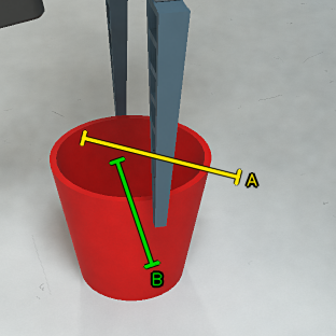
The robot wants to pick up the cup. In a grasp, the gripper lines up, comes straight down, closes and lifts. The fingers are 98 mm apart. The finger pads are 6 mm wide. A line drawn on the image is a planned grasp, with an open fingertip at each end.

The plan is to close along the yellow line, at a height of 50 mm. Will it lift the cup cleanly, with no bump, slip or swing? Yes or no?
No
